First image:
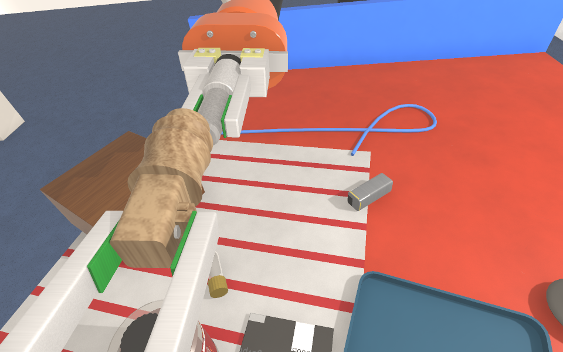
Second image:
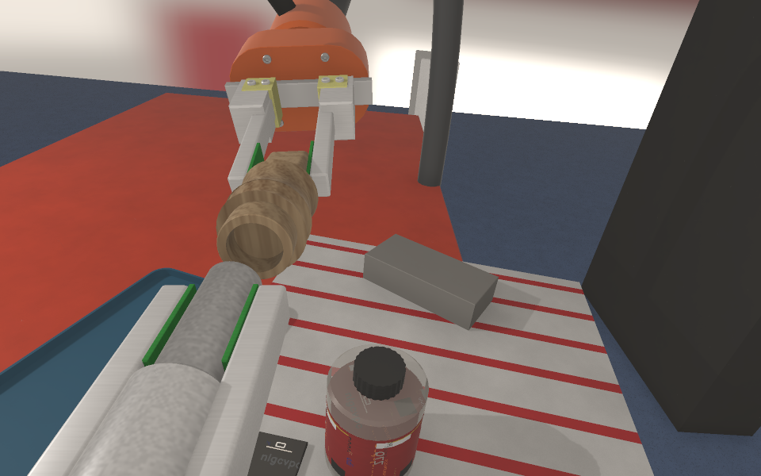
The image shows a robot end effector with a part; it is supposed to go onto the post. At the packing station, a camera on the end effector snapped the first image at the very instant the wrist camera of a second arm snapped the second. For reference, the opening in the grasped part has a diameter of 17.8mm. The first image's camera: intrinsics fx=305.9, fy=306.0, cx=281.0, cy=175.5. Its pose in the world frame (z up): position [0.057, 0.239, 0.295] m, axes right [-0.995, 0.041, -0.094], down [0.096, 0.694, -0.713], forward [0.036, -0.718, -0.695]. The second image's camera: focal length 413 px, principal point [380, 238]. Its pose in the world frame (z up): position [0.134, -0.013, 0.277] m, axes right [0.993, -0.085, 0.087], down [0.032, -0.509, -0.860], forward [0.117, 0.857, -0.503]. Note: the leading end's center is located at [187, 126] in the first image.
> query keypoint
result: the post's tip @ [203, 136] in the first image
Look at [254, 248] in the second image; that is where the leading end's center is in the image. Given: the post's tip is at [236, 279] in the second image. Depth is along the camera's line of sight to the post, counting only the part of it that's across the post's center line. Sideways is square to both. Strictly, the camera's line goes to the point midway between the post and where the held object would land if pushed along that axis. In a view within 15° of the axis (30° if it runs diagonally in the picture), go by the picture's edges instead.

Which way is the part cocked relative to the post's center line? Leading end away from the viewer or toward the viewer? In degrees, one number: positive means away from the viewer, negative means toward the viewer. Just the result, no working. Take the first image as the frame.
-3

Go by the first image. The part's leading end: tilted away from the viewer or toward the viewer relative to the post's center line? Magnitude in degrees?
3° toward

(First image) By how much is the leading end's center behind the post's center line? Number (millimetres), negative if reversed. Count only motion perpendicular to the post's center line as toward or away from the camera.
-5.0

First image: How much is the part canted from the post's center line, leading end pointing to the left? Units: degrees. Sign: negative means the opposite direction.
4

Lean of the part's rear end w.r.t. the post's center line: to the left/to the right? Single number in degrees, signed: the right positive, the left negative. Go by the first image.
4

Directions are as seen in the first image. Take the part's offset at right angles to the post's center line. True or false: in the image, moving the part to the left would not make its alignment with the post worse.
False

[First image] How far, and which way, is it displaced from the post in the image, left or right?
9.9 mm left
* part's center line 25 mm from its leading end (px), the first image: [176, 159]
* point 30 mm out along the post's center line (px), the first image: [189, 172]
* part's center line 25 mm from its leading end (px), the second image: [270, 215]
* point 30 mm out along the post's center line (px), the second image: [259, 231]
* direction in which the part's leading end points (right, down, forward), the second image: [0.04, 0.46, -0.89]
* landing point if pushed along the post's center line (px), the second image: [251, 255]
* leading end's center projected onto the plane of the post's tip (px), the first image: [189, 122]
